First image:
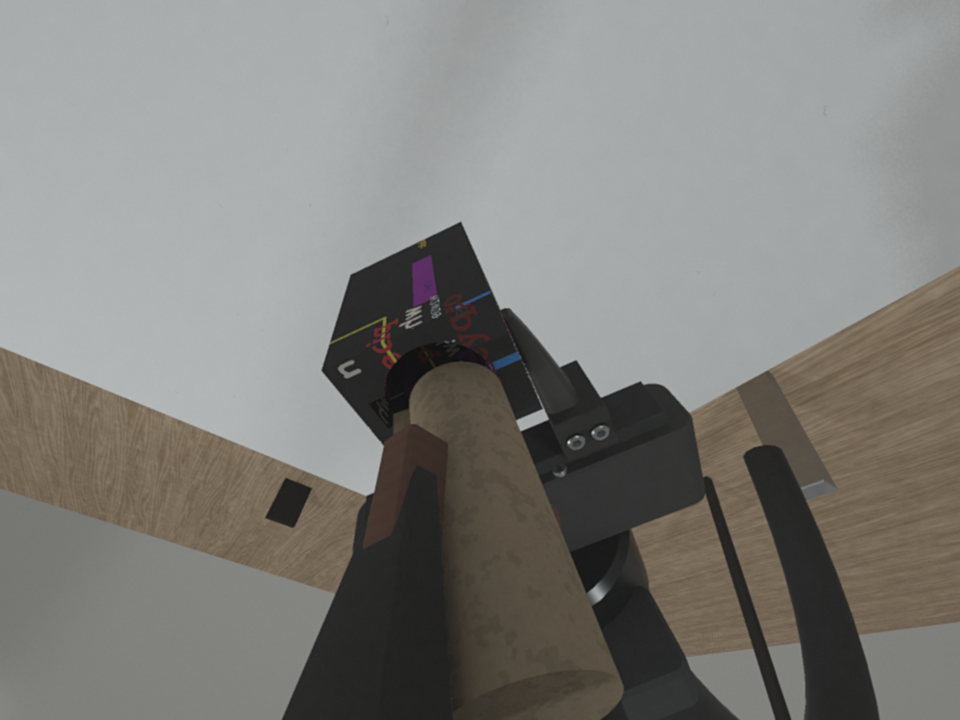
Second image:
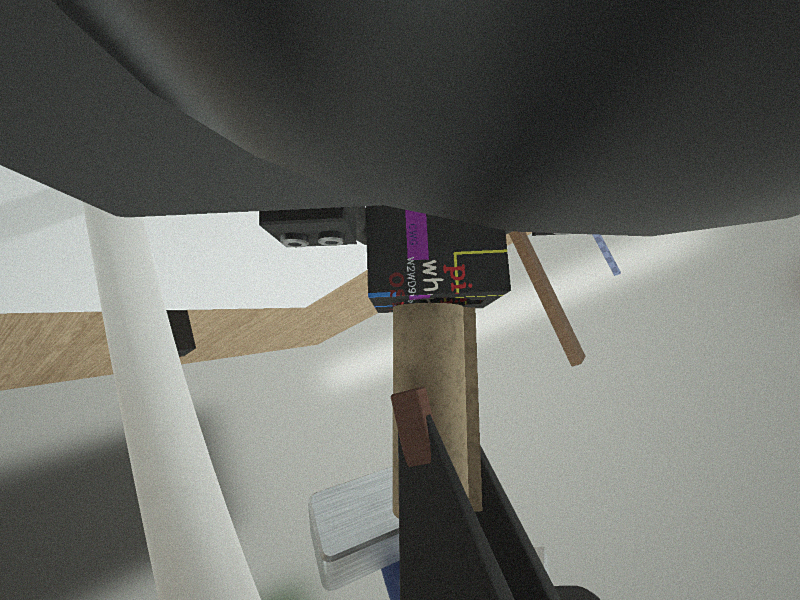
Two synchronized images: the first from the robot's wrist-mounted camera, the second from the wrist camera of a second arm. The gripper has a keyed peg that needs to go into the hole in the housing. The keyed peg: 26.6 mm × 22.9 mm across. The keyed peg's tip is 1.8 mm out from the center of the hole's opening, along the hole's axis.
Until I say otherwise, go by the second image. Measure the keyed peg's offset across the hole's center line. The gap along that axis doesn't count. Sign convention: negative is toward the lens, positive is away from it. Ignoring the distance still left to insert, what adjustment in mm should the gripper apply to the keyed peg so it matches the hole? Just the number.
4

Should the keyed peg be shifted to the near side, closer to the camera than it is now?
No

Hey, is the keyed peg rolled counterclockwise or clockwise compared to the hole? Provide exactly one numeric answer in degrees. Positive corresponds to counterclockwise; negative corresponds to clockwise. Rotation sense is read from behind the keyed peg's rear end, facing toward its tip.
-7

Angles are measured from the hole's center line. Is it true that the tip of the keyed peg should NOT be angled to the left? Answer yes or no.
no

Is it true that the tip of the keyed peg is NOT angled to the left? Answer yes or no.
yes

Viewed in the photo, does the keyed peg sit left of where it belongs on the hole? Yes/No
Yes
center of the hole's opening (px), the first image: [440, 389]
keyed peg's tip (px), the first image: [457, 402]
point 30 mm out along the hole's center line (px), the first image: [451, 490]
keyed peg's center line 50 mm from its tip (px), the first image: [507, 619]
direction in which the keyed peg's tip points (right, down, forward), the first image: [-0.19, -0.52, 0.83]
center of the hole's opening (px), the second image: [433, 304]
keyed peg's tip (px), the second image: [427, 307]
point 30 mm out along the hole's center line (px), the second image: [439, 394]
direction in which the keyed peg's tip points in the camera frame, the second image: [0.00, -0.99, 0.16]
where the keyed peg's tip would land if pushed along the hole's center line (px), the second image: [427, 302]
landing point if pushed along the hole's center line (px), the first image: [456, 397]

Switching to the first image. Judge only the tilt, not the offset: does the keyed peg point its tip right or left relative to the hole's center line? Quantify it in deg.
left, 2°
